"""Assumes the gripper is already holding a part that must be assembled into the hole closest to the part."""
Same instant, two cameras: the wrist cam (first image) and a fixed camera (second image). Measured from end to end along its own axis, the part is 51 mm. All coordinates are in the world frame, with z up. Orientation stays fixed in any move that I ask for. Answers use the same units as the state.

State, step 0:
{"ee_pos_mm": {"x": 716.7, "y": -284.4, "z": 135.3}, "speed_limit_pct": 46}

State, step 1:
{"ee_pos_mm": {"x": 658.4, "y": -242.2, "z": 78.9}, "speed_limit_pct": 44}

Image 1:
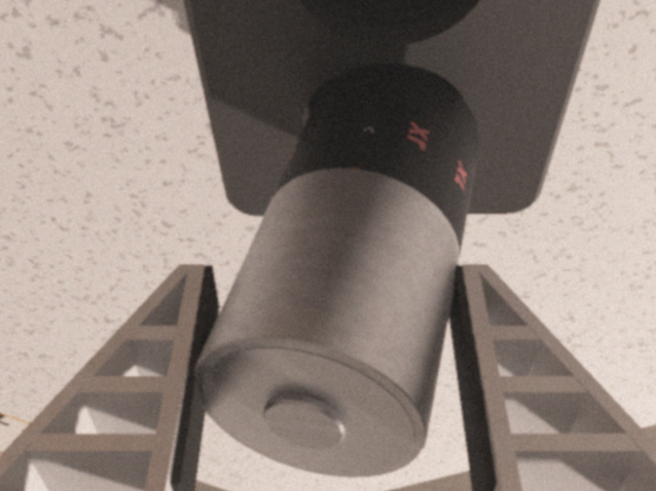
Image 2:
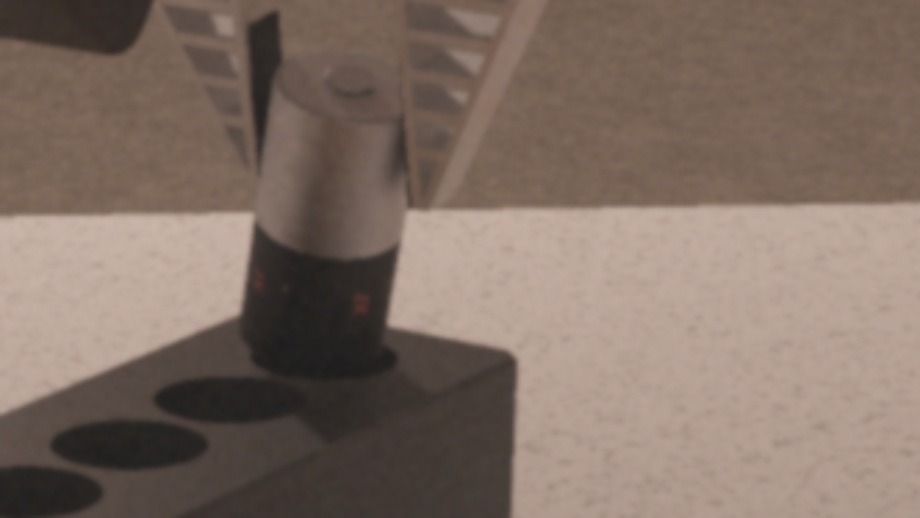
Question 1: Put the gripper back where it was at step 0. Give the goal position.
{"x": 716.7, "y": -284.4, "z": 135.3}
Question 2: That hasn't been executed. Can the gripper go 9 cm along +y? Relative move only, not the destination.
{"x": 0.0, "y": 90.0, "z": 0.0}
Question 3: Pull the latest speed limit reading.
44%
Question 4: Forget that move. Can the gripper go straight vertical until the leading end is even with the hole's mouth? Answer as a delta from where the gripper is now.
{"x": 0.0, "y": 0.0, "z": -4.4}
